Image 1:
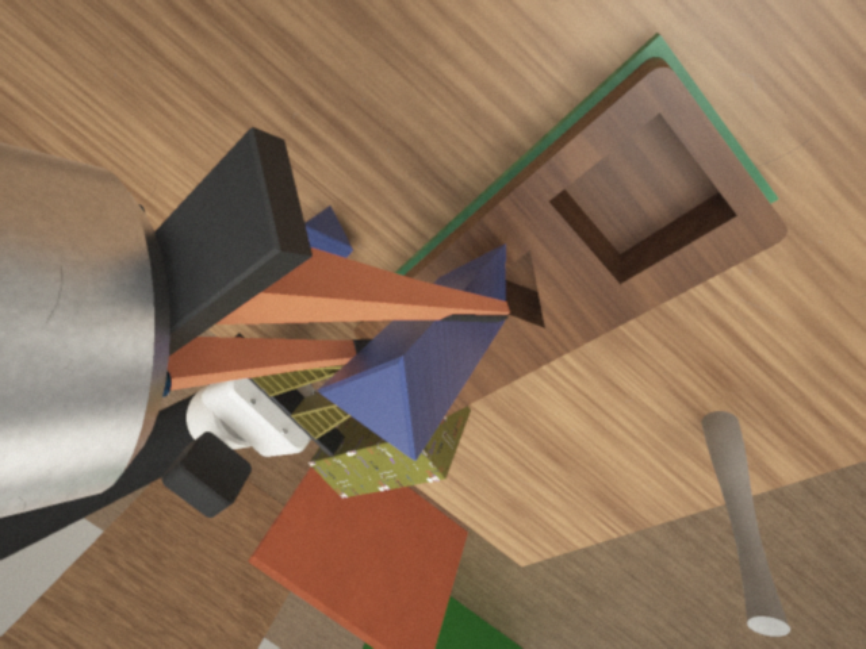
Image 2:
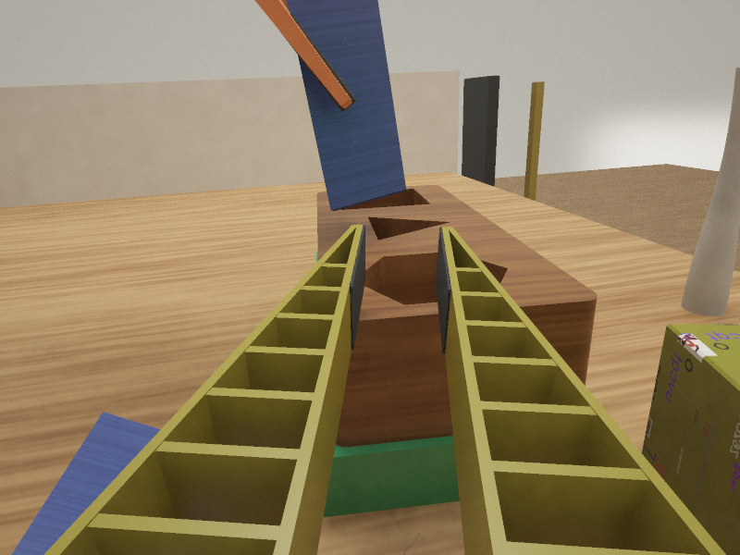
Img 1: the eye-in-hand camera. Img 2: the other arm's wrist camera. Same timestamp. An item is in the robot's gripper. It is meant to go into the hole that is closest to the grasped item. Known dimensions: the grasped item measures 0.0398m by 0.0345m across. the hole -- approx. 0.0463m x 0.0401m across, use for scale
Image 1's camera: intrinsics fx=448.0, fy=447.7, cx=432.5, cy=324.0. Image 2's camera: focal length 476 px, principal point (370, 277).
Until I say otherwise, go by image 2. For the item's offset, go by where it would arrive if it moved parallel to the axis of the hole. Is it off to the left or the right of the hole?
left
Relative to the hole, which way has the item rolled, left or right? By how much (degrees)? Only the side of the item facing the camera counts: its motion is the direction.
Left, 10°
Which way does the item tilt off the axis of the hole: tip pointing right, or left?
Right
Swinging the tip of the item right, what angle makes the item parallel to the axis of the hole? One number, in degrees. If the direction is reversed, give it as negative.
-8
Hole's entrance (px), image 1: (512, 293)
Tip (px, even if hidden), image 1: (483, 280)
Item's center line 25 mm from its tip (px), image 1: (465, 301)
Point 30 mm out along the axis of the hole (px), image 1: (500, 325)
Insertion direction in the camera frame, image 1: [0.32, -0.55, 0.77]
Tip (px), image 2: (360, 198)
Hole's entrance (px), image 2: (398, 225)
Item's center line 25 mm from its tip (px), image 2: (350, 147)
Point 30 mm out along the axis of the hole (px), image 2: (397, 164)
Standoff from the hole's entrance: 15 mm
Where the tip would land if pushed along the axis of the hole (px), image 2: (361, 227)
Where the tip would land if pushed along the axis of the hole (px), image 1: (490, 267)
